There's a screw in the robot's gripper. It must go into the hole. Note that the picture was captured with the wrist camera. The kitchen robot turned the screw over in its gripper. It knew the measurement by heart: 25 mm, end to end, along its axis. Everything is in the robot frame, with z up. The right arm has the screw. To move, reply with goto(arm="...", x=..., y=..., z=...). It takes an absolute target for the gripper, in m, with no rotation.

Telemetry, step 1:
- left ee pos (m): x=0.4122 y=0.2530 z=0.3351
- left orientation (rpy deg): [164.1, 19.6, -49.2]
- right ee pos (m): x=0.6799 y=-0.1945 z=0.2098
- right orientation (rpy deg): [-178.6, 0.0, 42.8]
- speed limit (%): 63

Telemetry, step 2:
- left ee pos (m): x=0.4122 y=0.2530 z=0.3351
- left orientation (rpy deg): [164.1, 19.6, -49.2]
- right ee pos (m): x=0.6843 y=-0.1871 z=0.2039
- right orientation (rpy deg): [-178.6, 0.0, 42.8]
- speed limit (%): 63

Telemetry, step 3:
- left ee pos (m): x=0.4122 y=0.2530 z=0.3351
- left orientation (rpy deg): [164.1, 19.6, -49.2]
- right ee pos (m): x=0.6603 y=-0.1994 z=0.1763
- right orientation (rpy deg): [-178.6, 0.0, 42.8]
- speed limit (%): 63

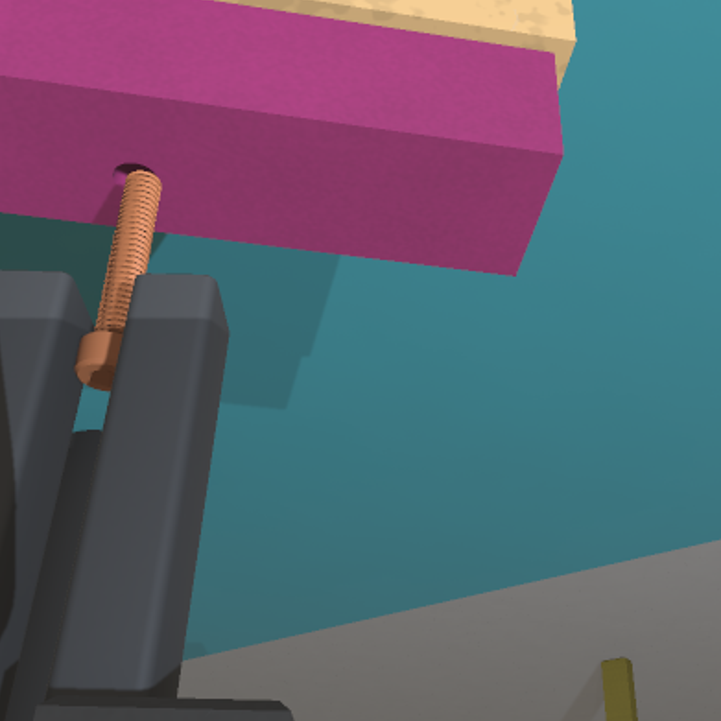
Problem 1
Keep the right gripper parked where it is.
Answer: goto(arm="right", x=0.6603, y=-0.1994, z=0.1763)

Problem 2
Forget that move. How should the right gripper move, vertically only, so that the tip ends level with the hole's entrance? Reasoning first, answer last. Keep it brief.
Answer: Now at x=0.6603 y=-0.1994 z=0.1763
Move by x=0.0000 y=0.0000 z=-0.0025
x: 0.6603 + 0.0000 = 0.6603
y: -0.1994 + 0.0000 = -0.1994
z: 0.1763 - 0.0025 = 0.1738
So: goto(arm="right", x=0.6603, y=-0.1994, z=0.1738)
